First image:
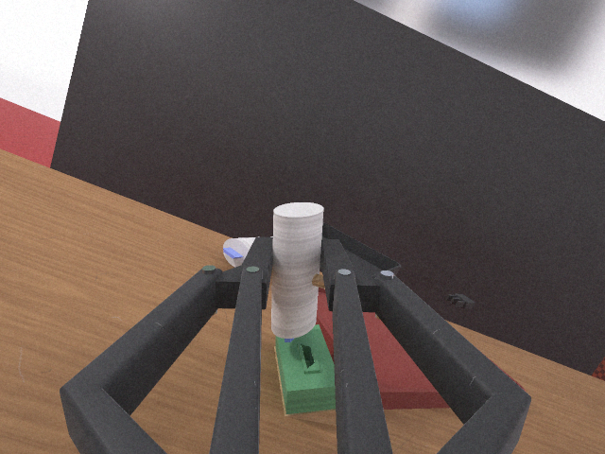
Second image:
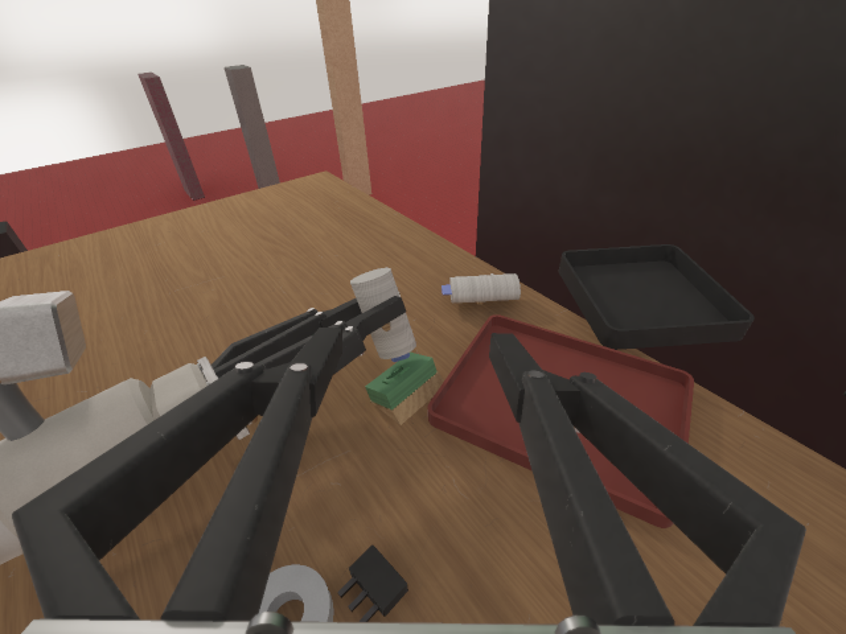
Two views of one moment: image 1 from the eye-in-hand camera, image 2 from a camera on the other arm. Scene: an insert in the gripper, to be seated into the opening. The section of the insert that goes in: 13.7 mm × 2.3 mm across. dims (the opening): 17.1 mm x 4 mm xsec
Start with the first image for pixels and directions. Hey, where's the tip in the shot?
(293, 336)

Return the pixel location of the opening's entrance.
(308, 354)

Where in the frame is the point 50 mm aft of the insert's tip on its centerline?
(297, 241)

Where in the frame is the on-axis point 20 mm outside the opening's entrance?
(310, 318)

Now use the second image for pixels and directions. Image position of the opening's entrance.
(395, 372)

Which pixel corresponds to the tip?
(401, 359)

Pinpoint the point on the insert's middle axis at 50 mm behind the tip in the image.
(378, 296)

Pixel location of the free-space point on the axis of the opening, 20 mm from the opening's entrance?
(386, 348)

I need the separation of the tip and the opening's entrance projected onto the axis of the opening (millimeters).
2.6 mm

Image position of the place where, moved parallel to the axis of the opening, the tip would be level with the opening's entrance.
(402, 362)

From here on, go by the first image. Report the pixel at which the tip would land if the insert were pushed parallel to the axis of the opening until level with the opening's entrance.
(293, 340)

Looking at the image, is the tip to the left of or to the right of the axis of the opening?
left

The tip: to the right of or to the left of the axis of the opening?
left

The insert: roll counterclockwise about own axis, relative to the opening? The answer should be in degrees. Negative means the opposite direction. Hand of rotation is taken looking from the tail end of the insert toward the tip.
-39

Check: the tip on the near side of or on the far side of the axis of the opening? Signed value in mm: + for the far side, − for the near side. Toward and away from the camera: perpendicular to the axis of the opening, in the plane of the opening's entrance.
10.1

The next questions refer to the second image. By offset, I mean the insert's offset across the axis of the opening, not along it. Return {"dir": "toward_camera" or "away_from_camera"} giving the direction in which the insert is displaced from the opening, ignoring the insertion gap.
{"dir": "away_from_camera"}

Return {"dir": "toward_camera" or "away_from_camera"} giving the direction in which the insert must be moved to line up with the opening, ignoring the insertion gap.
{"dir": "toward_camera"}
